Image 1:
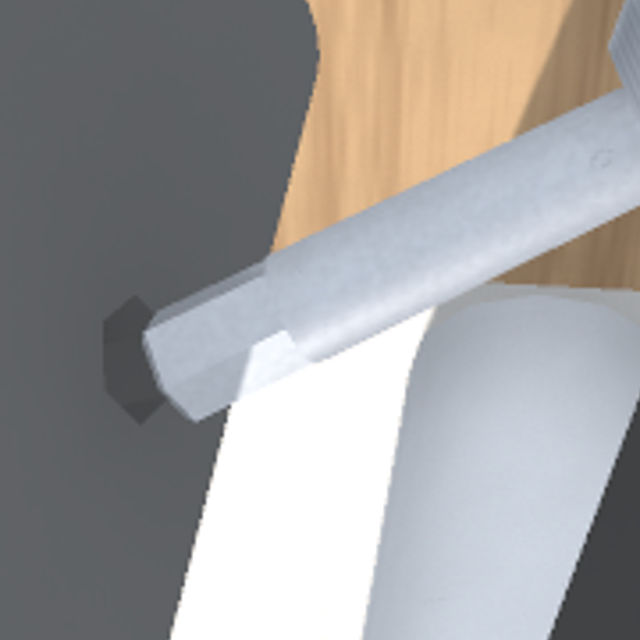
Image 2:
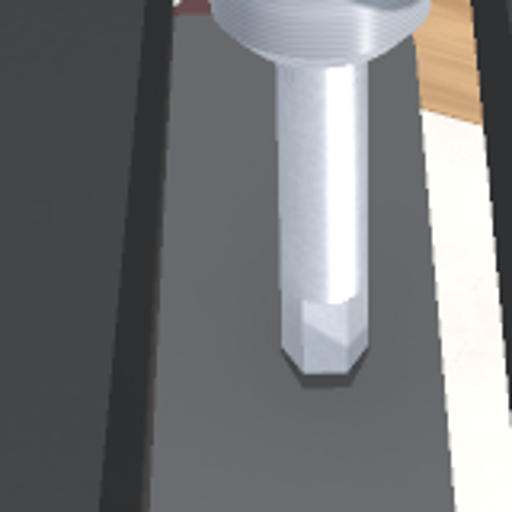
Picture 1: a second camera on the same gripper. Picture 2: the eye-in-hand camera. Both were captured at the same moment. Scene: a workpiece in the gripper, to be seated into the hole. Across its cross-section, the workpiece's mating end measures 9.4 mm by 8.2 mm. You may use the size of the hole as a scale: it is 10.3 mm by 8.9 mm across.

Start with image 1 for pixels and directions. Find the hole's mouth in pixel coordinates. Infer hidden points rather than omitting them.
[137, 359]
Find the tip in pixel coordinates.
[169, 369]
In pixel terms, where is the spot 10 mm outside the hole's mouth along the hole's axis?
[259, 332]
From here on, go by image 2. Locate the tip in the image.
[325, 350]
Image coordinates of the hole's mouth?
[325, 349]
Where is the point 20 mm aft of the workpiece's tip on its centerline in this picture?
[323, 195]
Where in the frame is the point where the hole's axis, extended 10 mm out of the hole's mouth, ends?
[324, 299]
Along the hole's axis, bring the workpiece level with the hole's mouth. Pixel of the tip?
[325, 365]
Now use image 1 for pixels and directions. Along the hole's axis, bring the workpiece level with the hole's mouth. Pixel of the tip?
[131, 378]
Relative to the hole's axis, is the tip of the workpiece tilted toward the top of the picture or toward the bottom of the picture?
down
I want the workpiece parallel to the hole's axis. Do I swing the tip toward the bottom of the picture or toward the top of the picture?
up
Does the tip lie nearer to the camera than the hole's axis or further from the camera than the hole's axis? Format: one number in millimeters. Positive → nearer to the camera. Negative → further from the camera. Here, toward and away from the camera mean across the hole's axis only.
1.2
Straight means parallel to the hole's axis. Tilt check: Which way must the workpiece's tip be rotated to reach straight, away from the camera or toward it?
The tip must be rotated 13° away from the camera.
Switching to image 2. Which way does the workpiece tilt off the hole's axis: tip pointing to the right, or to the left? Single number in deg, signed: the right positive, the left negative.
0
